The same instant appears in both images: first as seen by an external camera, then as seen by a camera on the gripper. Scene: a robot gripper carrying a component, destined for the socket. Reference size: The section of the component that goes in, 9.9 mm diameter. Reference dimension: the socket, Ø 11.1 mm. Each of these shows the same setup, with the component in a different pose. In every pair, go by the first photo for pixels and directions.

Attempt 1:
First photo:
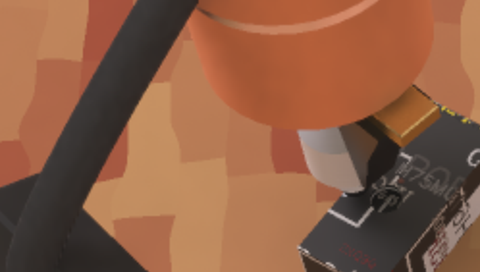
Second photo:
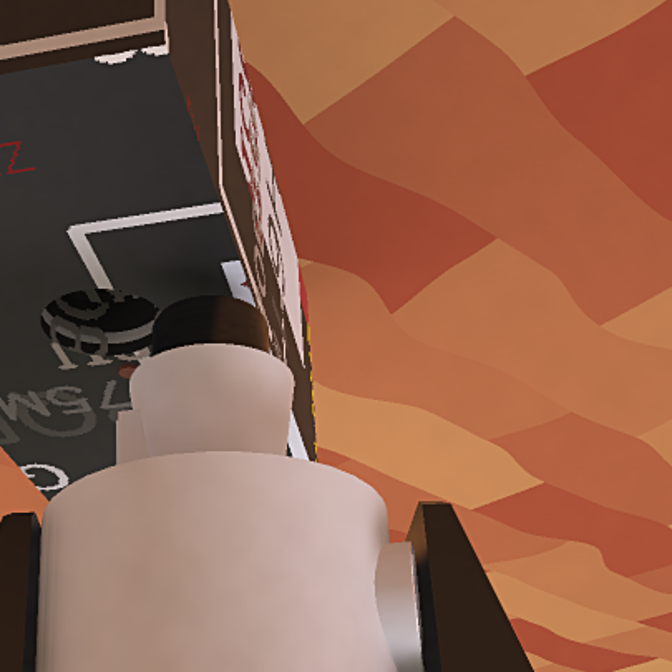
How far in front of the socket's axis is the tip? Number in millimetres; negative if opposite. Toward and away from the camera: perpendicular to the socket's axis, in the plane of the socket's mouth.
-6
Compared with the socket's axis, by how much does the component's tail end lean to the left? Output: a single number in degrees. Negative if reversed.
0
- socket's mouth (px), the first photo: (386, 198)
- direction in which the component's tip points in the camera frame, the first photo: [0.02, 0.56, 0.83]

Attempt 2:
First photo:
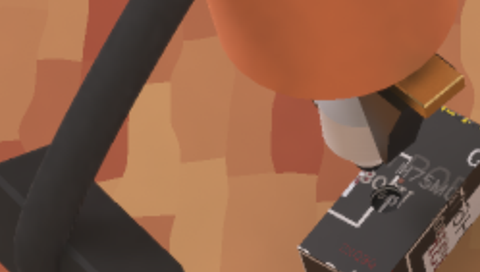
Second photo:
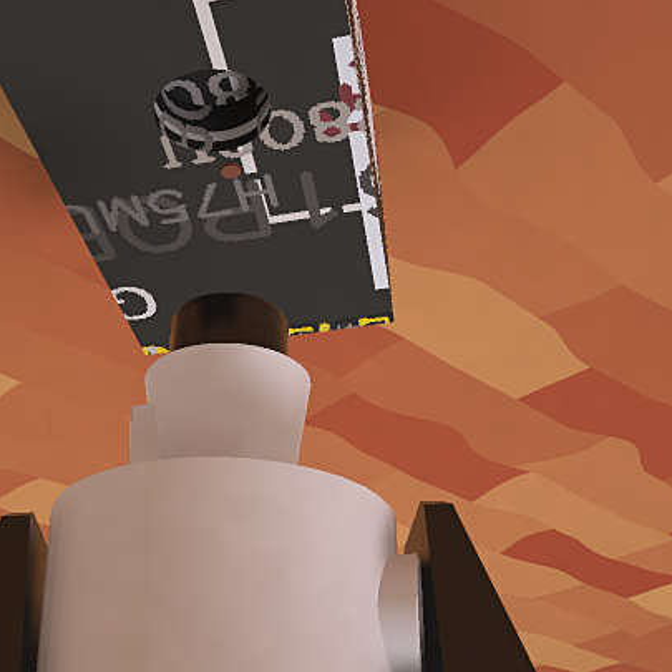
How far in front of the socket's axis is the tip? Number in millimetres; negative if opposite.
0
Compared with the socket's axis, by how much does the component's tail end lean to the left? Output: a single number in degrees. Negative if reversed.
-3
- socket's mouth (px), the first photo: (386, 198)
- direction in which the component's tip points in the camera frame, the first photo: [-0.04, 0.54, 0.84]

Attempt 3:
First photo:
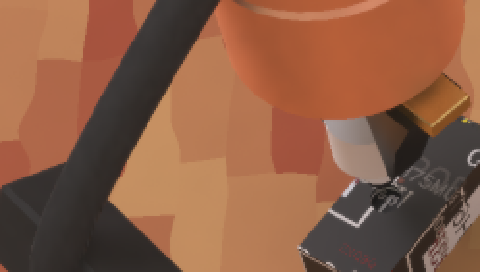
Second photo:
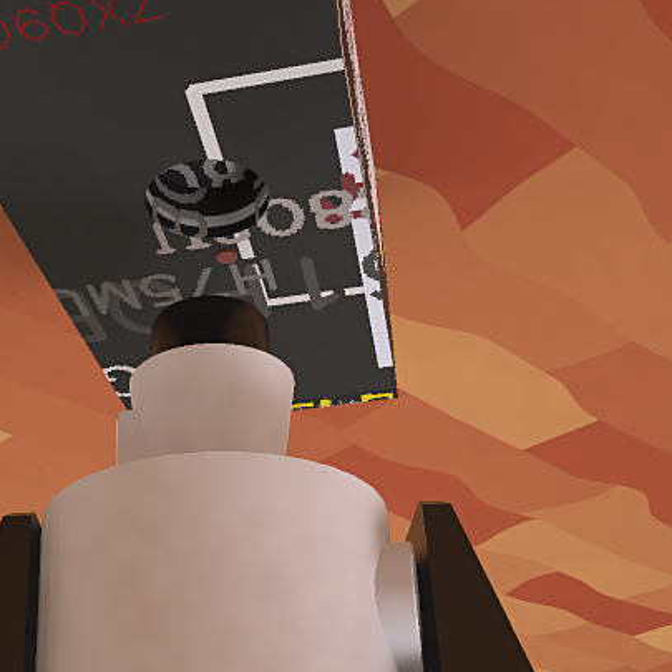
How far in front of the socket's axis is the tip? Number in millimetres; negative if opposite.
0
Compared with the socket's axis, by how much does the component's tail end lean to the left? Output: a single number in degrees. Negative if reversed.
0
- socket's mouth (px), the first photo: (386, 198)
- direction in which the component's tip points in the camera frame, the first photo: [0.02, 0.56, 0.83]

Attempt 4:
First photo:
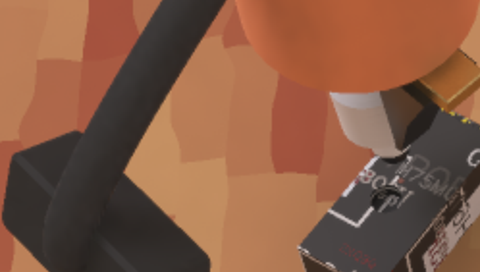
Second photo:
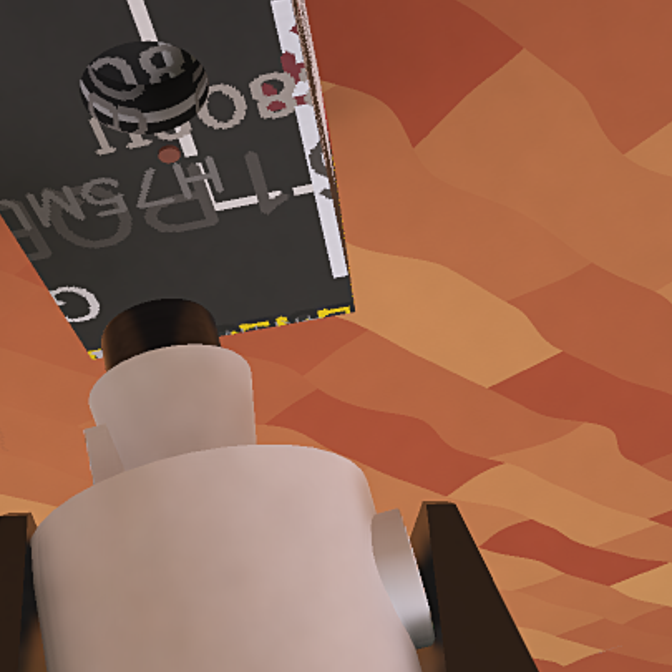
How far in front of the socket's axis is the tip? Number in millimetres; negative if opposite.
-3
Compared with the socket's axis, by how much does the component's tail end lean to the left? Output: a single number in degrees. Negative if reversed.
4
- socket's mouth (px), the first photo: (386, 198)
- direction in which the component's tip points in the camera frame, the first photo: [0.11, 0.63, 0.77]

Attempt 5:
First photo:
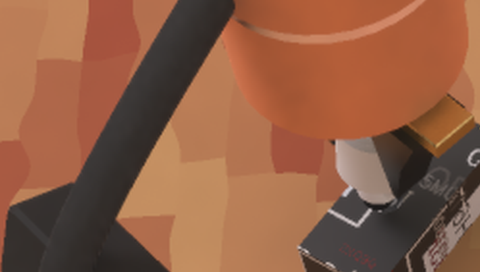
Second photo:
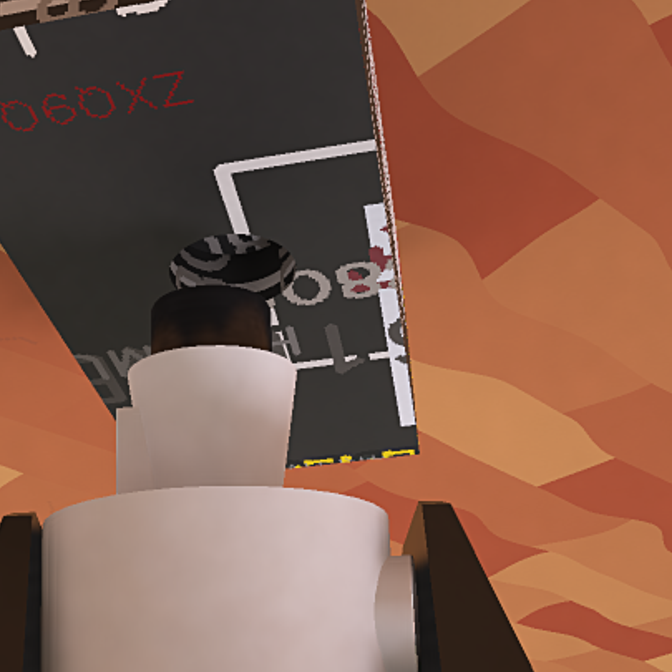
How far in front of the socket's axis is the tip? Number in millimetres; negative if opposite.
4
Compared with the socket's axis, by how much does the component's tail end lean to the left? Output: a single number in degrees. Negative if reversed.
-9
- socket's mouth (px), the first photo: (386, 198)
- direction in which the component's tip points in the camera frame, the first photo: [-0.11, 0.66, 0.75]
